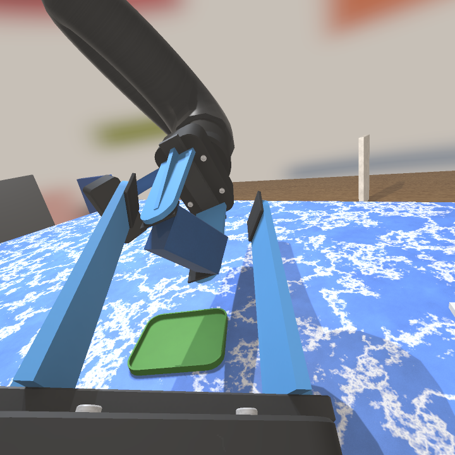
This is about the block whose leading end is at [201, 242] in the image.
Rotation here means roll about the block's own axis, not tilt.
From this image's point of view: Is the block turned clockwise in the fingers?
No

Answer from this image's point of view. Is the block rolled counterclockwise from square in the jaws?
Yes

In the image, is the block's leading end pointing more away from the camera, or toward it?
Toward
